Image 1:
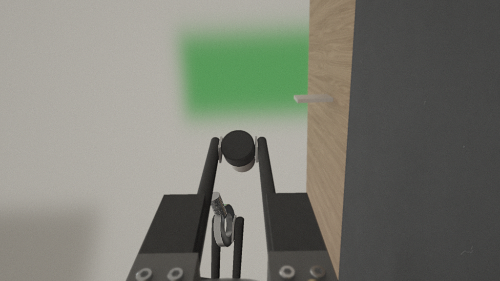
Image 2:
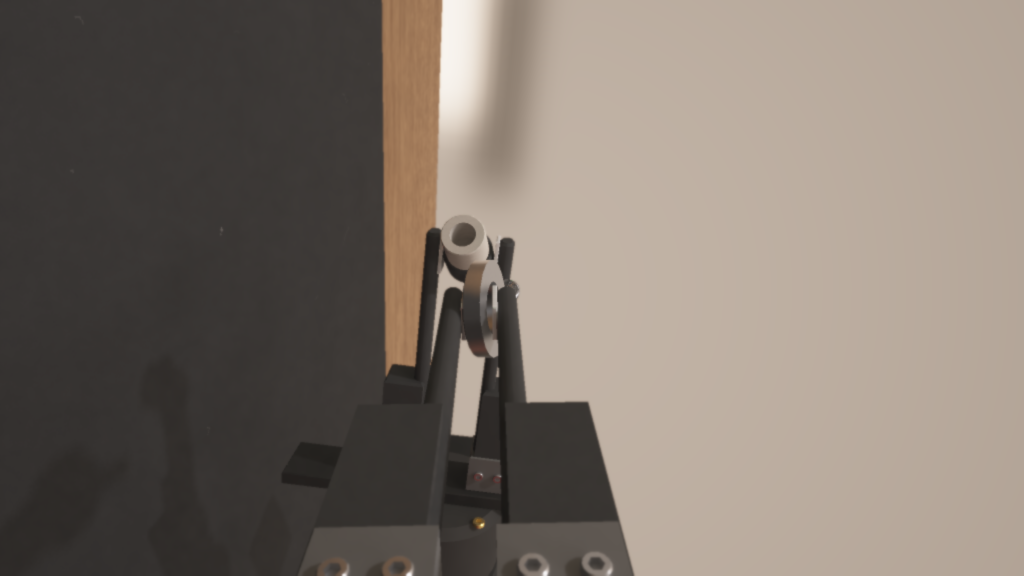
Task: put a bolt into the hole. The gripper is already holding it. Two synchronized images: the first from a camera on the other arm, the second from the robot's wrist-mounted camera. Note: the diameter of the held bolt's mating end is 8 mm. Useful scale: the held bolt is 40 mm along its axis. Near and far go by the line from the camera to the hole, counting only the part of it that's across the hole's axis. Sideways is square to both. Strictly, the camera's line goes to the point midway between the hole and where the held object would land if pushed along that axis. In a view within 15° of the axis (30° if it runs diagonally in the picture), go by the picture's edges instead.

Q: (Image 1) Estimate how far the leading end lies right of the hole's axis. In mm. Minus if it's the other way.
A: -25.9
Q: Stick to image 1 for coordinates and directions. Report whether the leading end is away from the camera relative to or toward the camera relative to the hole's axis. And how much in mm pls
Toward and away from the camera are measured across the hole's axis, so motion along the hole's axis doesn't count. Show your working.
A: Image 1: leading end at [213, 195], hole at [242, 160]
Image 2: leading end at [508, 290], hole at [462, 234]
Let g be the gap along the axis, d the offset away from image 1's camera, and s the offset to the right in image 1
s ≈ -25.9 mm
In image 1 it looks 14.4 mm out along the axis: 0.39 g - 0.9 d - 0.17 s = 14.4
In image 2 it looks -21.5 mm out along the axis: 0.45 g + 0.56 d + 0.7 s = -21.5
Solving: g = 4.1 mm, d = -9.3 mm
Final answer: Toward, 9.3 mm
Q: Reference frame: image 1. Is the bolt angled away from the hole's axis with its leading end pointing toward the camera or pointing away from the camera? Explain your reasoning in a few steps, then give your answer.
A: Leading end at [213, 195]
30 mm back along its center line: [226, 228]
If it were straight, that would be at [223, 206]
The difference has a component of 22.4 px toward the camera
At about 1.44 px/mm, that's 22.4 / 1.44 = 15.6 mm
Its back end leans asin(15.6 / 30) = 31° that way, so its leading end points away from the camera
Final answer: Away
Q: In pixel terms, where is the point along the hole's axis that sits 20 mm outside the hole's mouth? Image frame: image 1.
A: [246, 171]
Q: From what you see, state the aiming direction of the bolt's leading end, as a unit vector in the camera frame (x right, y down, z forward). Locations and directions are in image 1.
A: [-0.22, -0.82, -0.52]
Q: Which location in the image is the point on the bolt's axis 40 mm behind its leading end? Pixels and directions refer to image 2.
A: [471, 319]
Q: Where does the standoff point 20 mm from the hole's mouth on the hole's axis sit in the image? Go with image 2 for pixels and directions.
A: [454, 206]
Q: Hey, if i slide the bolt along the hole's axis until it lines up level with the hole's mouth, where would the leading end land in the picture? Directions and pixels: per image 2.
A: [509, 295]
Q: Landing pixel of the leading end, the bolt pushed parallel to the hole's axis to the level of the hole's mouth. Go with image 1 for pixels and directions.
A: [212, 194]
